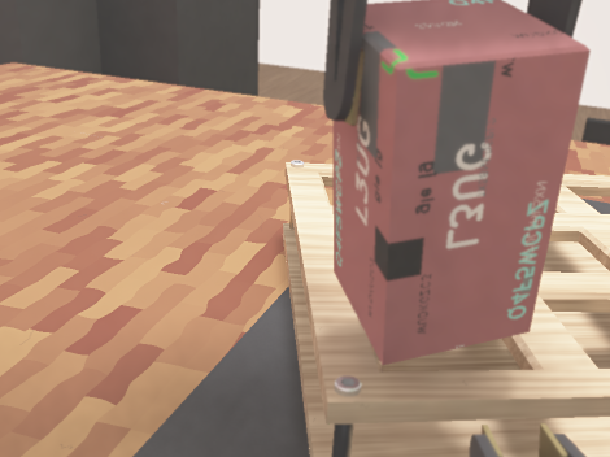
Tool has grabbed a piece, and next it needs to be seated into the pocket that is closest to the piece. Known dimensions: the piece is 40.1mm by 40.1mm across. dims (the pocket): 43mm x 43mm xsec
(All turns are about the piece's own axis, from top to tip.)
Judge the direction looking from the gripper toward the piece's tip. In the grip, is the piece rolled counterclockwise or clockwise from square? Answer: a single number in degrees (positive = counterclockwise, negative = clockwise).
+1.4

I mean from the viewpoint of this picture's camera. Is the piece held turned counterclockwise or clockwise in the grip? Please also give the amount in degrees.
1.4 degrees counterclockwise

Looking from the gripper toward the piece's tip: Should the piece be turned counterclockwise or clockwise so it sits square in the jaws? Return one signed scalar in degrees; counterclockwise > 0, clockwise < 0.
-1.4
